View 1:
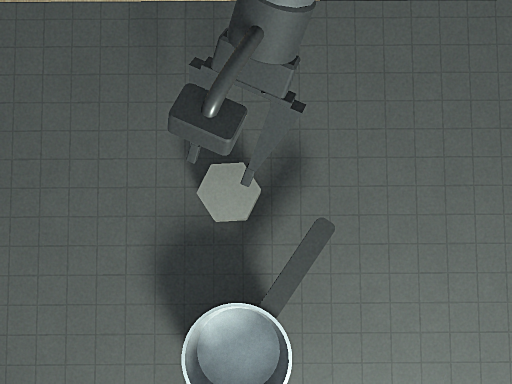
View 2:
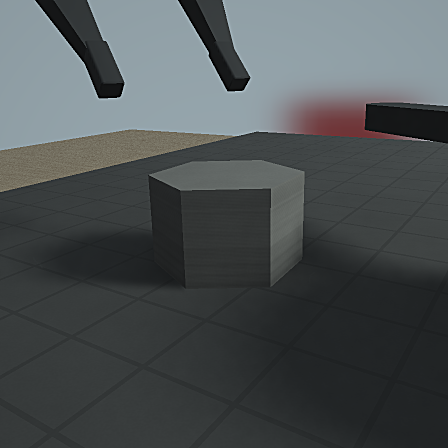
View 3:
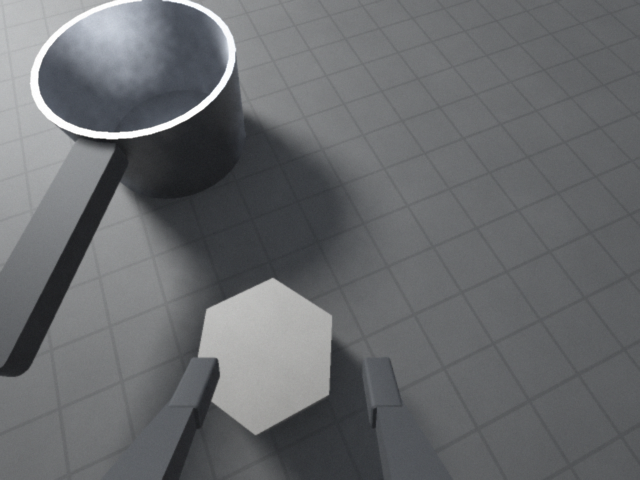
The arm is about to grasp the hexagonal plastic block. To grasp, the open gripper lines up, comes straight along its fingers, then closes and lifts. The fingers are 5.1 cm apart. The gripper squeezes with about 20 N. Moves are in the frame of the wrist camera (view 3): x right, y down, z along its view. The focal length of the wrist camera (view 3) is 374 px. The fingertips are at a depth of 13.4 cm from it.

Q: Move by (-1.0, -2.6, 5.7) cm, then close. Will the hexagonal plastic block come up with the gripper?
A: No.

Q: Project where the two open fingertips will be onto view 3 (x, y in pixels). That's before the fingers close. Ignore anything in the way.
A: (230, 278) and (330, 277)

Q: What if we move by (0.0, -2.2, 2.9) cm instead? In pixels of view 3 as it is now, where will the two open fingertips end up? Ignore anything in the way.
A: (237, 292) and (354, 292)

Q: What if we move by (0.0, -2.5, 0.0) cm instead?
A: (220, 297) and (363, 297)
